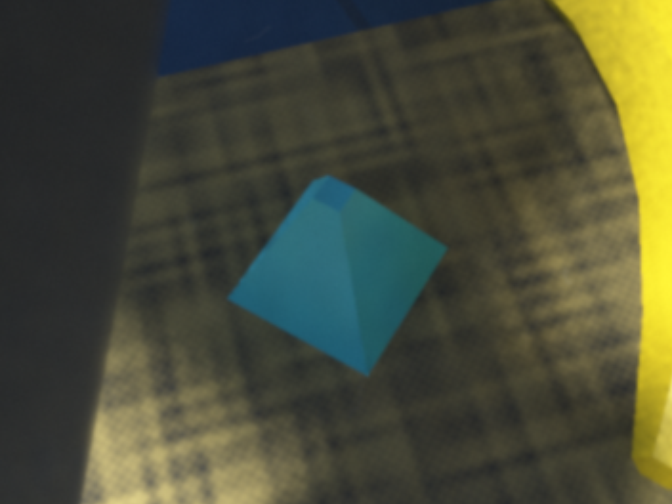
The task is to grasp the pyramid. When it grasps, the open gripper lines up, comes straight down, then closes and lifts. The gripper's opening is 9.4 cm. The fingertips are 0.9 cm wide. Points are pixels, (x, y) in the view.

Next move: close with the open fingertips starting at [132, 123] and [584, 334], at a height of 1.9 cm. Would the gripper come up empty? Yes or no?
No
